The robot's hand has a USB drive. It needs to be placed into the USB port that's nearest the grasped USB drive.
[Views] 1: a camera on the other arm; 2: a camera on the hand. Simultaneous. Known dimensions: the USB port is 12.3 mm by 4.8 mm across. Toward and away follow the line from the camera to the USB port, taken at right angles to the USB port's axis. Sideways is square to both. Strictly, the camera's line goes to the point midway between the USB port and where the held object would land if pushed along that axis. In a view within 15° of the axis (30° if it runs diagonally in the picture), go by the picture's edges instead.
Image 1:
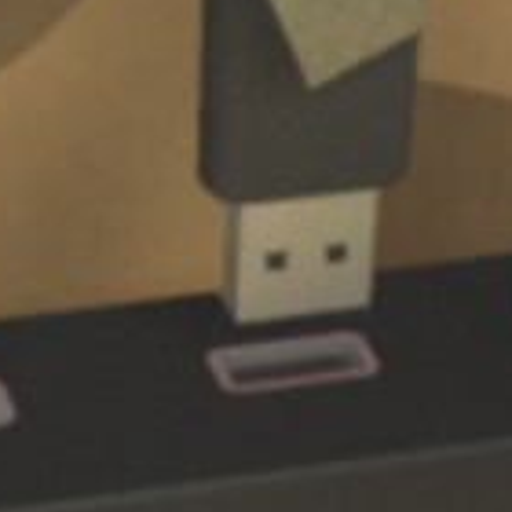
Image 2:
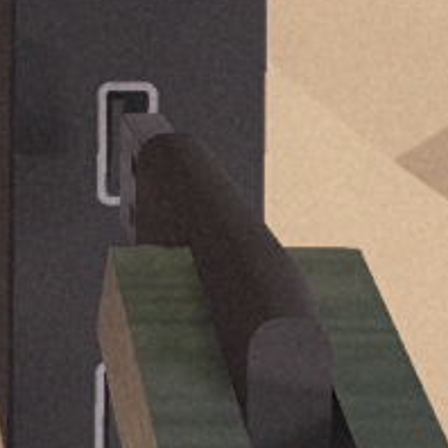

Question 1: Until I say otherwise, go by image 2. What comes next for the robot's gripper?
It's lined up and straight, so guide it straight in.
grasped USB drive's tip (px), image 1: (295, 302)
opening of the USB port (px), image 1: (293, 362)
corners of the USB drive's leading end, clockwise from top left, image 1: (220, 297), (353, 279), (370, 307), (235, 324)
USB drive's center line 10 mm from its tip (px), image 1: (301, 197)
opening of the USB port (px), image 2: (127, 143)
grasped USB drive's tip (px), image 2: (140, 167)
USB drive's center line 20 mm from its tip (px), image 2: (196, 260)
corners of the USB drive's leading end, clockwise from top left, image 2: (120, 112), (161, 112), (160, 221), (119, 221)
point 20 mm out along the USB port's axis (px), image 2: (177, 227)
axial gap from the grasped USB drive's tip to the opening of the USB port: 6 mm
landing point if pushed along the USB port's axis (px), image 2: (126, 144)
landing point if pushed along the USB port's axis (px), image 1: (291, 362)
